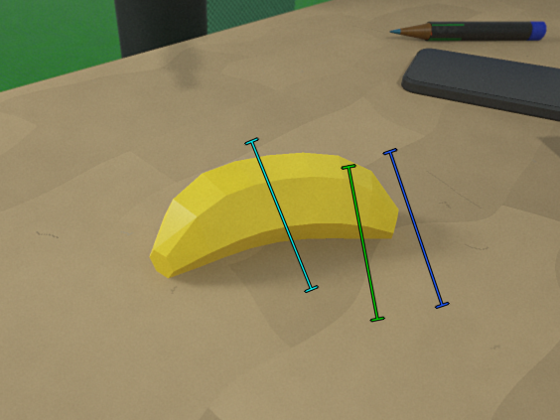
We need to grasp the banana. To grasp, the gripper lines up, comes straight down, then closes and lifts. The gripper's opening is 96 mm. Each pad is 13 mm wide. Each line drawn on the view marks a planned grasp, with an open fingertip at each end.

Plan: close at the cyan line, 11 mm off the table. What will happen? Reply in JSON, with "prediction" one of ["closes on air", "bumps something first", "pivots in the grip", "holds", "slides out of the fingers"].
{"prediction": "holds"}
